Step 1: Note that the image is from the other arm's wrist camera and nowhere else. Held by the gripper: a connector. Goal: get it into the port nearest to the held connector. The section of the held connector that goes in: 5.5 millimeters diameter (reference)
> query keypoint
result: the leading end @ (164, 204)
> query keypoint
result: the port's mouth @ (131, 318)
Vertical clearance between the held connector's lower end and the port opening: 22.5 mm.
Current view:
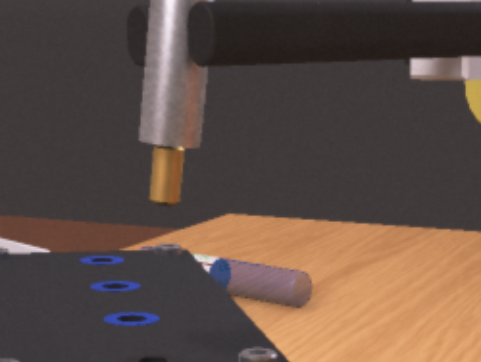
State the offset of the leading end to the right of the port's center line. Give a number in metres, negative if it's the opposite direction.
0.006

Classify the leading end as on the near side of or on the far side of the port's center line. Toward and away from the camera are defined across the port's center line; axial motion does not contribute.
Near side

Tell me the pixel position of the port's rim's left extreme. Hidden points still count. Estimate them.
(116, 318)

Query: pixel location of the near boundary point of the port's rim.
(131, 322)

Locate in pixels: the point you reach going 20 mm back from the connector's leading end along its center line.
(174, 91)

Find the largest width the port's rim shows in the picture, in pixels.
30 px

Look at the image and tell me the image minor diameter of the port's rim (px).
7 px

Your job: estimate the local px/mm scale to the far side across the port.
1.2

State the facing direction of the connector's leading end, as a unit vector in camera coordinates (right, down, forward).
[-0.12, 0.94, 0.33]

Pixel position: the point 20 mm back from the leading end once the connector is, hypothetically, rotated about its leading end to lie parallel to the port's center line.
(162, 90)

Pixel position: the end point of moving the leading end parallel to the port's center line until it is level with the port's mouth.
(165, 325)
